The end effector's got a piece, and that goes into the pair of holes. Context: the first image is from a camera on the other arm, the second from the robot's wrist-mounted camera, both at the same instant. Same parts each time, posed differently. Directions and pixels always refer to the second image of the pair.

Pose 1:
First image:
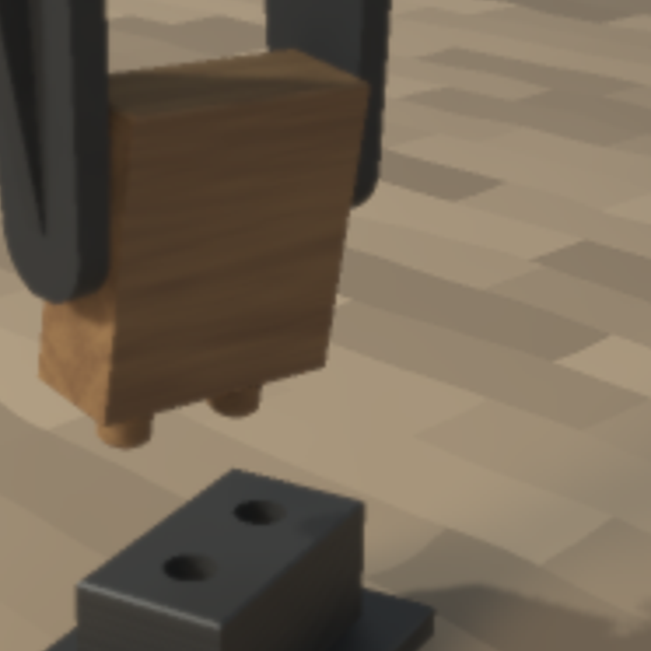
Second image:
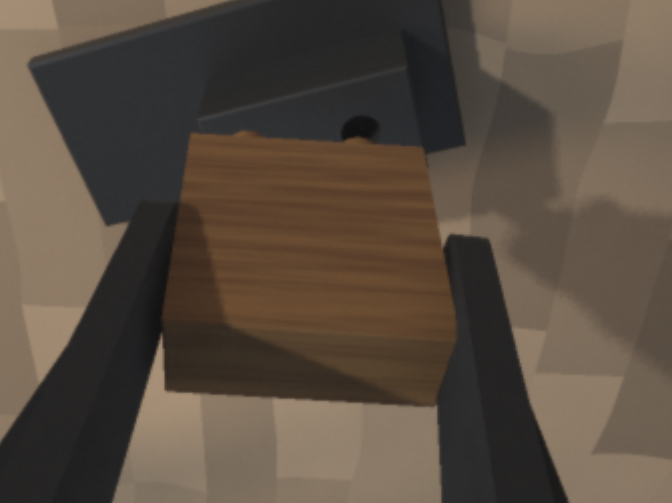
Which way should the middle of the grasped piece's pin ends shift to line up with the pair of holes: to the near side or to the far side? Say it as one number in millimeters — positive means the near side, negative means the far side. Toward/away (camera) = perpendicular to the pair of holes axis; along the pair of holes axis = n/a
-6.5

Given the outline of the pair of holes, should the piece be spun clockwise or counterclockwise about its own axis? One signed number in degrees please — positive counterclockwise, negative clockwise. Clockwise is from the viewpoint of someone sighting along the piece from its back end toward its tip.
20.3

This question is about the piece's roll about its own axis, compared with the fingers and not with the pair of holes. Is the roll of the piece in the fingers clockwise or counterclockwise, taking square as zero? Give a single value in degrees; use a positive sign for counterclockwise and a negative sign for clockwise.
-0.5
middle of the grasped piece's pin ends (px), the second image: x=302, y=149
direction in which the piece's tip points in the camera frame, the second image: [0.04, -0.70, 0.71]
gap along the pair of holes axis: 13.8 mm

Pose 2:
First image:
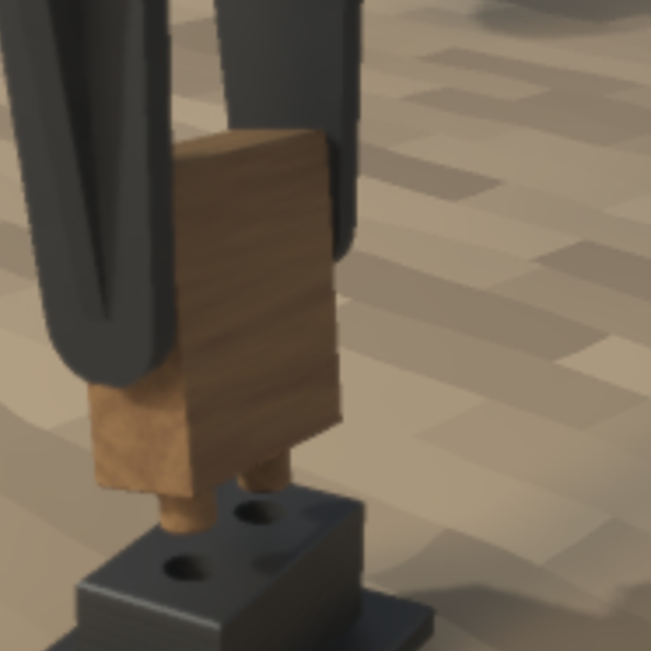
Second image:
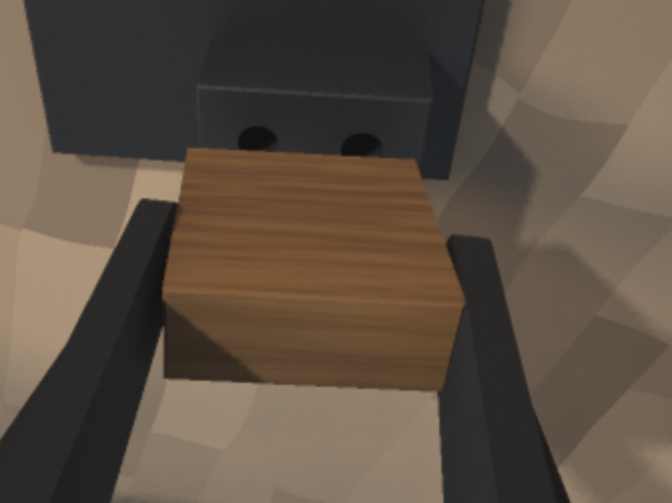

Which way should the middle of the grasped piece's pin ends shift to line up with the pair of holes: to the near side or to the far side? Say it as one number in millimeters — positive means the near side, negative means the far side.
1.4

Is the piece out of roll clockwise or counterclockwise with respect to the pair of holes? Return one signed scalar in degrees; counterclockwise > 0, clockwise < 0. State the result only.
-2.3

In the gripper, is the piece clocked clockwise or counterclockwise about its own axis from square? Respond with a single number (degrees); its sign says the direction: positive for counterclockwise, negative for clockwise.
0.5
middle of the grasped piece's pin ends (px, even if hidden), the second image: x=296, y=173
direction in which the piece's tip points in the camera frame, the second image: [0.01, -0.55, 0.83]
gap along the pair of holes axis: 5.5 mm
